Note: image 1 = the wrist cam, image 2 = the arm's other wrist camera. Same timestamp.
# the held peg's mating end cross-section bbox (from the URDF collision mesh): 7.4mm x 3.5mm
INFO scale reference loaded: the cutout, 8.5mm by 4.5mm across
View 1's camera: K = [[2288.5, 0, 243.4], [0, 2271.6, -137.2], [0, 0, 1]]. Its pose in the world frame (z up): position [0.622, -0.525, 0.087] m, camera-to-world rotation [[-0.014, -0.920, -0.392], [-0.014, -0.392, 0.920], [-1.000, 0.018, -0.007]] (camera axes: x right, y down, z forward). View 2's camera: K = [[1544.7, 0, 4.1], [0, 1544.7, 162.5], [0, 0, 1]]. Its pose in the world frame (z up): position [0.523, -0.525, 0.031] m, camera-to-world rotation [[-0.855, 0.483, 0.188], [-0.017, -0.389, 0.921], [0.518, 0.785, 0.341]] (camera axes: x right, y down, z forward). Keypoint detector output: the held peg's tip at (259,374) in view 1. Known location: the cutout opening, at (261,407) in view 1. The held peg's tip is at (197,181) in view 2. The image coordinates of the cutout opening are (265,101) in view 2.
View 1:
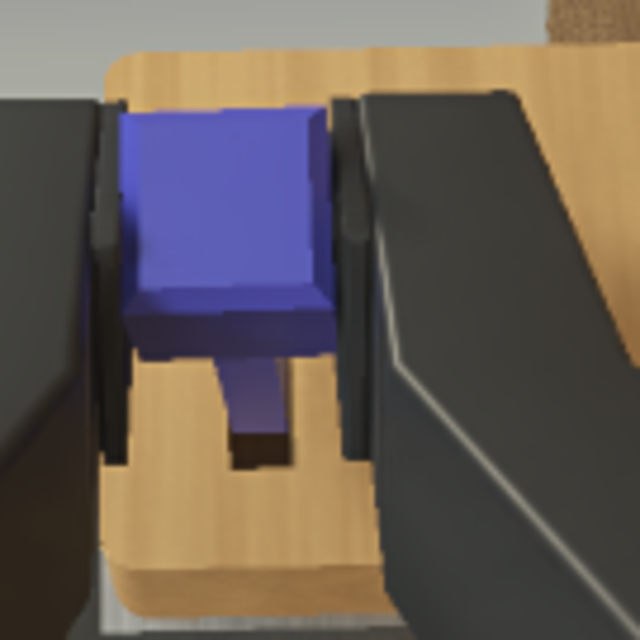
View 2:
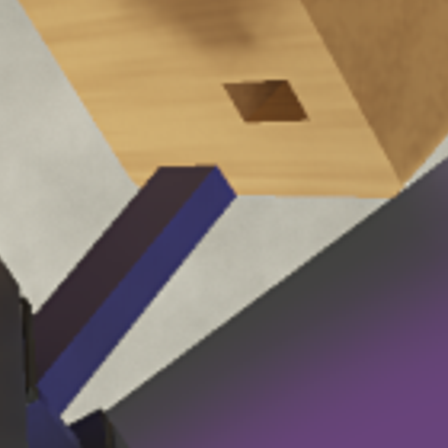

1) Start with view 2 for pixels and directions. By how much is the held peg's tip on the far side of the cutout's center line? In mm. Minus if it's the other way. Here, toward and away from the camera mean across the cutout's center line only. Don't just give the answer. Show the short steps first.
View 2: leading end at (197,181), cutout at (265,101)
View 1: leading end at (259,374), cutout at (261,407)
Let g be the gap along the axis, d the offset away from view 2's camera, and s the offset to the right in view 2
s ≈ 0.5 mm
In view 2 it looks 8.9 mm out along the axis: 0.83 g + 0.56 d = 8.9
In view 1 it looks 2.0 mm out along the axis: 0.25 g + 0.83 d - 0.5 s = 2.0
Solving: g = 11.2 mm, d = -0.7 mm
So: -0.7
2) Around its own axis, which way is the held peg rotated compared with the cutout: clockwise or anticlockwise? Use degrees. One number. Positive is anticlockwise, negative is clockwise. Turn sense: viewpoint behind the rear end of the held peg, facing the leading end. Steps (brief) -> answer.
Across its leading end, its midline runs from (187,165) to (207,196)
Matched to the cutout, that would run from (187,165) to (207,196)
So it's rolled about 0°
So: 0
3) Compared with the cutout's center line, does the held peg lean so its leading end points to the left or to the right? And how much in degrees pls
Left, 4°
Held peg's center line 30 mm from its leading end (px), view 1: (233,246)
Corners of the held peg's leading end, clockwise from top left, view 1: (230,318), (284,316), (287,432), (232,433)
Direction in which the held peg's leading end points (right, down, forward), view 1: [0.05, 0.43, 0.90]
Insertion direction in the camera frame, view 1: [0.00, 0.46, 0.89]
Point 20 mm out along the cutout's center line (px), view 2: (127,245)
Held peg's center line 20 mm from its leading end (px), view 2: (61,346)
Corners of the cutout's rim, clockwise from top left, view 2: (221,83), (287,79), (310,120), (244,122)
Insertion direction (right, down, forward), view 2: [0.65, -0.62, 0.44]
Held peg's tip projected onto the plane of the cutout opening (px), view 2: (271,103)
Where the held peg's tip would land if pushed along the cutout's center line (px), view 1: (258,417)
